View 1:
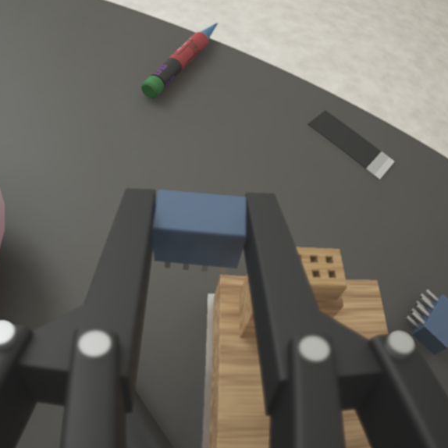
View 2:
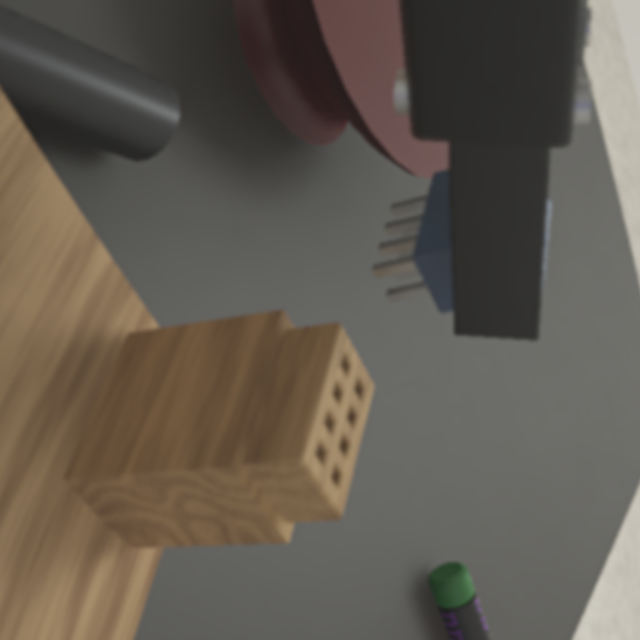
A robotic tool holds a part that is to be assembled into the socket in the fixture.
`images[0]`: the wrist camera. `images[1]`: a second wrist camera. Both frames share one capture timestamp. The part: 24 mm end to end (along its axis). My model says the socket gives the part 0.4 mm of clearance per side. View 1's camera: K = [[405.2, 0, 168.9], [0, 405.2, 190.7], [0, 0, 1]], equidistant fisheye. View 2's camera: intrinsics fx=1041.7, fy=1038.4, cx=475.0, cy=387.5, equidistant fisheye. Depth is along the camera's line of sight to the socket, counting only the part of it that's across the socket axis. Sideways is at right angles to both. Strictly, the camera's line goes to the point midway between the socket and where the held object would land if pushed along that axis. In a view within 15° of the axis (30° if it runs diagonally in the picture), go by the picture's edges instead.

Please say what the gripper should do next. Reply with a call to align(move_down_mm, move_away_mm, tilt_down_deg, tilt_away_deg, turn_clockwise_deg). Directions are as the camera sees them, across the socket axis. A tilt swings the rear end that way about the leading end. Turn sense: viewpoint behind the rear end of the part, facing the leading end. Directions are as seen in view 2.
align(23.1, -23.4, 4, 1, -3)
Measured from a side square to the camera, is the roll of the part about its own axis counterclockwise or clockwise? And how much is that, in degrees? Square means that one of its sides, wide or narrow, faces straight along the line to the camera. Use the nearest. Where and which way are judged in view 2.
35° counterclockwise
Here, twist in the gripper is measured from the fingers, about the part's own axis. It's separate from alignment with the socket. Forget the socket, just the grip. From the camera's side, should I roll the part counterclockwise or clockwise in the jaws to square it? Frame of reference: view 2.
counterclockwise
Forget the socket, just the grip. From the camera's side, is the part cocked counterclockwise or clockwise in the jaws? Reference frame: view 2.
clockwise
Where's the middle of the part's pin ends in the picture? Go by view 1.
(196, 260)
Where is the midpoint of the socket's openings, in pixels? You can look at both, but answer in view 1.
(307, 265)
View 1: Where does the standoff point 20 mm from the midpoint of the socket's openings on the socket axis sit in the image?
(330, 224)
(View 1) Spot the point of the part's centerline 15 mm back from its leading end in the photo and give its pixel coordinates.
(198, 231)
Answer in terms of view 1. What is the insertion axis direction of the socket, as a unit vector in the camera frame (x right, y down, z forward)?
[-0.03, 0.66, 0.75]
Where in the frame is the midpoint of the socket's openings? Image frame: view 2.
(341, 419)
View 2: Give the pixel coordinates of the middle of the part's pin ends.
(390, 252)
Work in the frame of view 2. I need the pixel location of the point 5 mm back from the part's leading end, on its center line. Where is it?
(419, 244)
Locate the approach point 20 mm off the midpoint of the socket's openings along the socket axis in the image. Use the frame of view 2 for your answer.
(482, 405)
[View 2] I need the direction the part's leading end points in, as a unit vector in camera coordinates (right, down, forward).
[-0.93, 0.17, 0.33]
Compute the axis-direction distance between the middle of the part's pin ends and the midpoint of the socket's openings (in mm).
0.8
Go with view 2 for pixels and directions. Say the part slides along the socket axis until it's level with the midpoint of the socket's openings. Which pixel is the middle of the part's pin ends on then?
(385, 252)
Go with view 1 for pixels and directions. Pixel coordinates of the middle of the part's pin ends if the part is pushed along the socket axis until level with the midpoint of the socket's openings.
(195, 261)
